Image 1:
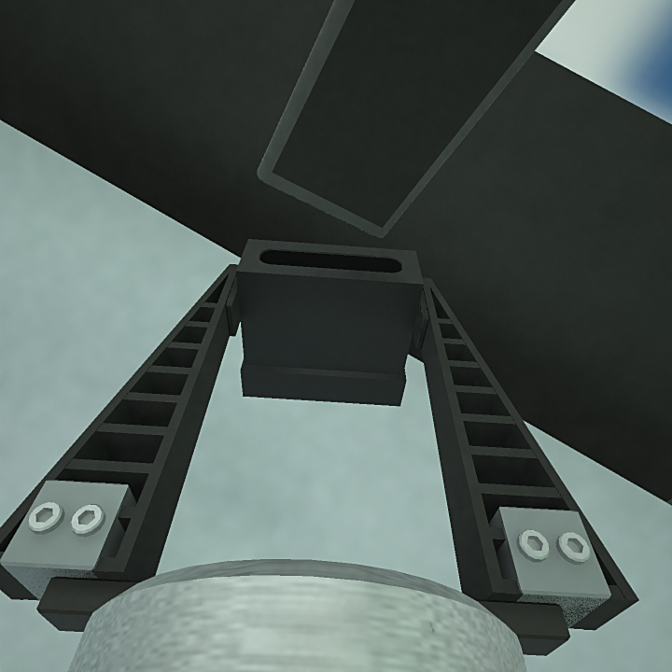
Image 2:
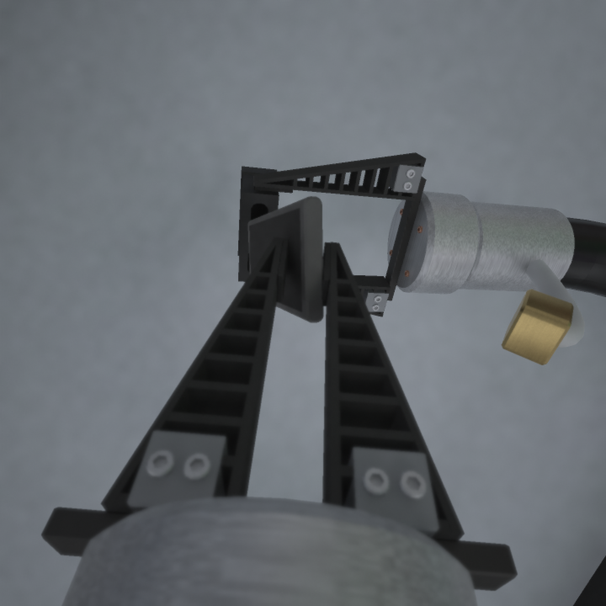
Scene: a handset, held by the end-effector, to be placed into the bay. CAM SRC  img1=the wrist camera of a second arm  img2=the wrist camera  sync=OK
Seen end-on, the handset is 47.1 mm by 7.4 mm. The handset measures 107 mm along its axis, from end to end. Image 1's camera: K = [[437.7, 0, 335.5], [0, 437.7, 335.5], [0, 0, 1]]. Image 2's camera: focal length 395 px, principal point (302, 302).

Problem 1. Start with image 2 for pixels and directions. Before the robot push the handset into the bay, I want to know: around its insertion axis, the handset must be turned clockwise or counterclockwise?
Clockwise
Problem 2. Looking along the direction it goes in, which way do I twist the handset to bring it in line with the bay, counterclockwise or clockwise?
Twist it 3° clockwise.
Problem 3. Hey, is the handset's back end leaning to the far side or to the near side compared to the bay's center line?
near side
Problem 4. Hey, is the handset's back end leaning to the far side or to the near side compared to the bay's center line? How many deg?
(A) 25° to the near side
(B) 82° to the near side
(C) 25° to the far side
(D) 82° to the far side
A
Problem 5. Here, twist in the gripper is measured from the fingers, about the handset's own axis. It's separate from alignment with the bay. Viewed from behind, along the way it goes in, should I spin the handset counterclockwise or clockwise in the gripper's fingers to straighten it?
clockwise
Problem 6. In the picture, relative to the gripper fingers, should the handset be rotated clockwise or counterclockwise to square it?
It should be rotated clockwise.
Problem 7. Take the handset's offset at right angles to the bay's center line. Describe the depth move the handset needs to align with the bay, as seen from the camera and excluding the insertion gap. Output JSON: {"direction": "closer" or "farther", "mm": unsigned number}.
{"direction": "closer", "mm": 3.8}
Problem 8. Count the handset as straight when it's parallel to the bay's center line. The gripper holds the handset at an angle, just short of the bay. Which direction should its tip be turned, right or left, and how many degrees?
Right, 12 degrees
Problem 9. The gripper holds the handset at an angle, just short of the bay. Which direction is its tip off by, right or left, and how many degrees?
Left, 12 degrees
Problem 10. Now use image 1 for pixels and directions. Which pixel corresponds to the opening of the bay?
(331, 260)
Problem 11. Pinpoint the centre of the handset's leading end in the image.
(323, 206)
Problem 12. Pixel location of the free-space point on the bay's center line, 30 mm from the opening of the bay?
(337, 175)
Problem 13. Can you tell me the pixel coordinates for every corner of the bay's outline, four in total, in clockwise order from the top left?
(263, 248), (400, 258), (403, 273), (258, 262)
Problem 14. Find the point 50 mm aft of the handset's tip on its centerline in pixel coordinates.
(415, 58)
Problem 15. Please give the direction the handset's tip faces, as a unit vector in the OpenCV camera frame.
[-0.49, 0.54, 0.69]
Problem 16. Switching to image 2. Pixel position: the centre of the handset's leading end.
(254, 258)
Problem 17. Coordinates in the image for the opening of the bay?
(257, 240)
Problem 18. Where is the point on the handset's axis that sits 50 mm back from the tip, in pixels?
(275, 259)
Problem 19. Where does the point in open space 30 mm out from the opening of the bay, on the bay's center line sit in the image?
(258, 261)
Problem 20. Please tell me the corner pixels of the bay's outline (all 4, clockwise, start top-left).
(251, 203), (268, 204), (262, 274), (247, 273)
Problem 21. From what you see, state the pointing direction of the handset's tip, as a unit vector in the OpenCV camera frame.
[-0.32, -0.11, 0.94]
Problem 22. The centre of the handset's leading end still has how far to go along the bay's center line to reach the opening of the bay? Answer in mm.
18.9 mm
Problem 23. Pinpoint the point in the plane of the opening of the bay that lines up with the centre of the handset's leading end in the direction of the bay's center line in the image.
(254, 246)
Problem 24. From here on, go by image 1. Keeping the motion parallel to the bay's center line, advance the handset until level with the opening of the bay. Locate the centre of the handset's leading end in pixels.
(320, 257)
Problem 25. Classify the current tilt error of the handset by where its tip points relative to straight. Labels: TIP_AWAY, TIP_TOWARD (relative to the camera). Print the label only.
TIP_AWAY
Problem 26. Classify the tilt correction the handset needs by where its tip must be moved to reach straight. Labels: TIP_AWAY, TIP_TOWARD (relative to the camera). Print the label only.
TIP_TOWARD
